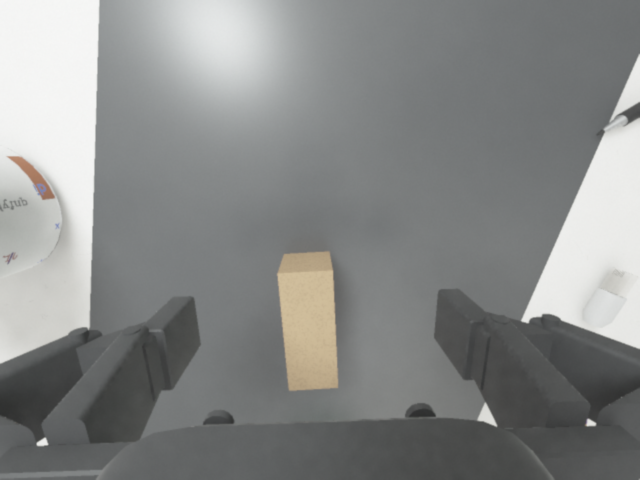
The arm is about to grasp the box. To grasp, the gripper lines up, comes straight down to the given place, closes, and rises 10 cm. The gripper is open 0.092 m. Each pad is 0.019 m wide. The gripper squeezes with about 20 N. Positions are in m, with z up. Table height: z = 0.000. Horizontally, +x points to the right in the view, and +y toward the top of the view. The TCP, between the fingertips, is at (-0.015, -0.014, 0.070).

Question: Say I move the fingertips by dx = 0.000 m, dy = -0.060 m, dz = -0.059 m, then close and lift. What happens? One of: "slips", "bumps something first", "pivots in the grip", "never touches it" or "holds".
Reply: holds
